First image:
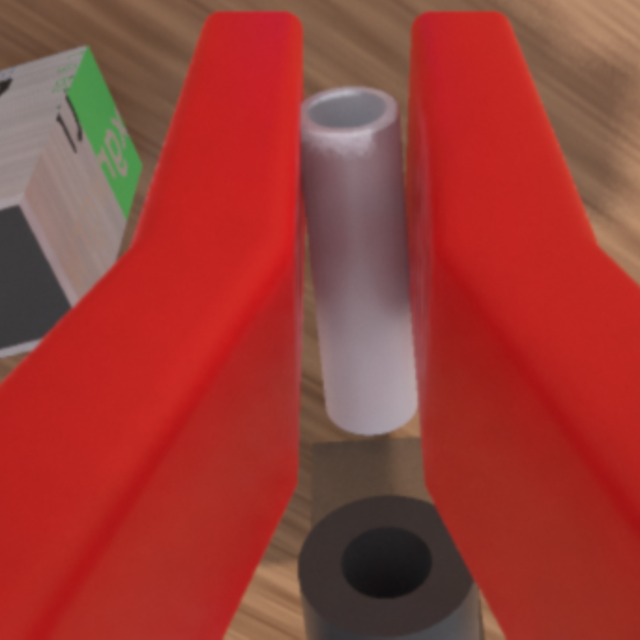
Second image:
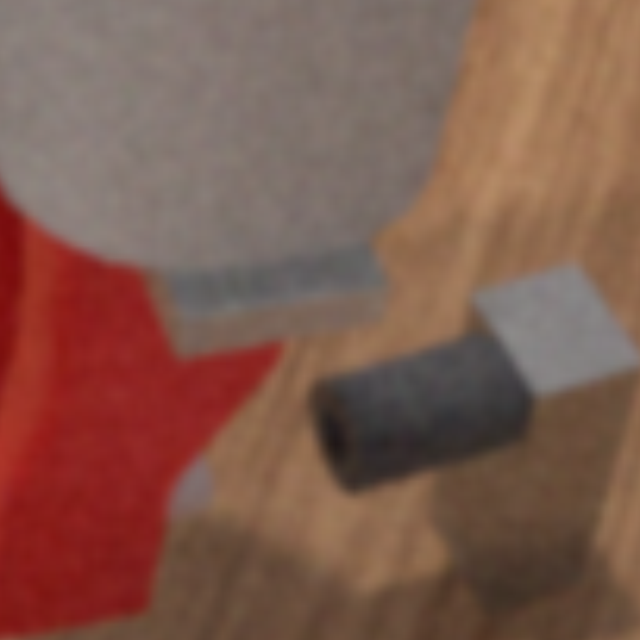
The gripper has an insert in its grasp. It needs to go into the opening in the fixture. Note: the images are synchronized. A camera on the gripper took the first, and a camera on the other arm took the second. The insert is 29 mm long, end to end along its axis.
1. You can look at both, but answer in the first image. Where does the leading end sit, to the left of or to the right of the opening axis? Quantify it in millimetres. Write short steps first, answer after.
Leading end at (371, 402), opening at (386, 561)
Gap along the axis ≈ 19.9 mm
Pushed straight in, it lands at (385, 561)
Its miss has a component of 0.9 px to the left
Scale that way ≈ 10.38 px/mm
Offset = 0.9 / 10.38 = 0.1 mm
=> left, 0.1 mm
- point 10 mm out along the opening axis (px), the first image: (379, 485)
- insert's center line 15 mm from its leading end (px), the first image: (359, 263)
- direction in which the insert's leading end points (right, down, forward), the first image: [0.08, 0.88, 0.47]
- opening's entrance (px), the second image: (334, 437)
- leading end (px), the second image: (202, 478)
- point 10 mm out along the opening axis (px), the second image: (268, 457)
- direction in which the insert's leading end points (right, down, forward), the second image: [0.93, -0.26, 0.27]
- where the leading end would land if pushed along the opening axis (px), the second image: (334, 438)
